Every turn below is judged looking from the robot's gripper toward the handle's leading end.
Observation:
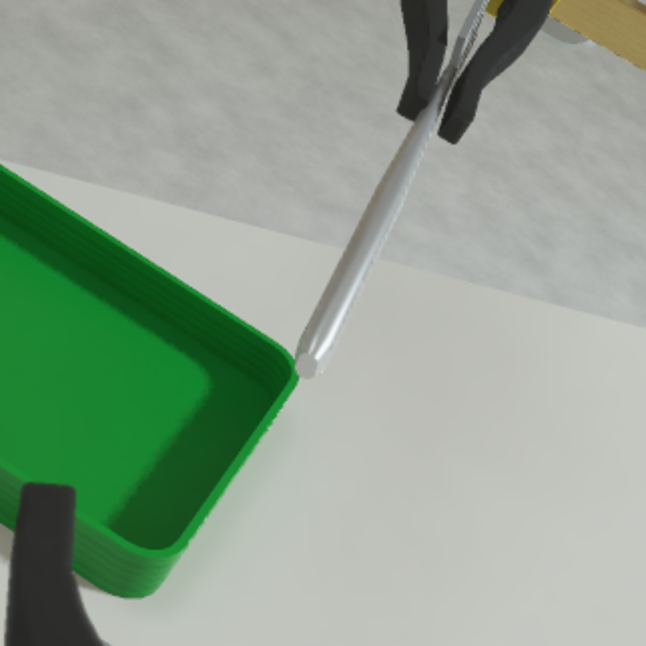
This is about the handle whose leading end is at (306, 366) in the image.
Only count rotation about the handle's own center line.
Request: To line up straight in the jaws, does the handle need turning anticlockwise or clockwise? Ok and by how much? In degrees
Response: 14.5 deg anticlockwise

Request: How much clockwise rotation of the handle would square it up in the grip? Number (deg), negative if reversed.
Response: -14.5
